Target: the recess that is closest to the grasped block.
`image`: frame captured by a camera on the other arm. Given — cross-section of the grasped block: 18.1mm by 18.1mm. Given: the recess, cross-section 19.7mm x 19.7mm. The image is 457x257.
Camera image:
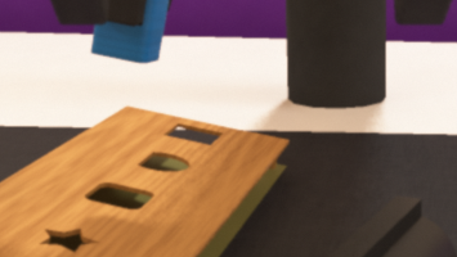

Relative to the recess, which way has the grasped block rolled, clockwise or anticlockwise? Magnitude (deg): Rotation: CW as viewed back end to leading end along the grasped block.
Anticlockwise, 1.0 degrees
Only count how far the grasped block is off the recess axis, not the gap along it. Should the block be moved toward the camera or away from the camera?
away from the camera
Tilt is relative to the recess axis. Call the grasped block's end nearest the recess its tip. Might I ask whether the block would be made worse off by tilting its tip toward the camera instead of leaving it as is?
Yes
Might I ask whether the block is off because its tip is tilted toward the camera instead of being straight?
Yes
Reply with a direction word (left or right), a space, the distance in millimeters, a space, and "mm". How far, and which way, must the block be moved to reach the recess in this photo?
right 4 mm
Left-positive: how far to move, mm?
-4 mm
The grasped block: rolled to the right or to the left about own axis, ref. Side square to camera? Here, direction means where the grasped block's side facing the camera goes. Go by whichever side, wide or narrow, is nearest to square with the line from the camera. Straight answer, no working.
Left
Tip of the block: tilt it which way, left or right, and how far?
2.2° to the right
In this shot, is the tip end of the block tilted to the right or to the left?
It's tilted to the left.
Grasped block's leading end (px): [125, 56]
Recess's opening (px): [120, 195]
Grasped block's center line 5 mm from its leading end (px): [127, 40]
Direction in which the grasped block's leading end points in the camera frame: [-0.17, 0.98, 0.13]
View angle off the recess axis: 69.2 degrees
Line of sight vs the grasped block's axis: 82.4 degrees
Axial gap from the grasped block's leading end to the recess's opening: 0.050 m
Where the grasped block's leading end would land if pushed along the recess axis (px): [106, 207]
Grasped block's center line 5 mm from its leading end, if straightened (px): [127, 40]
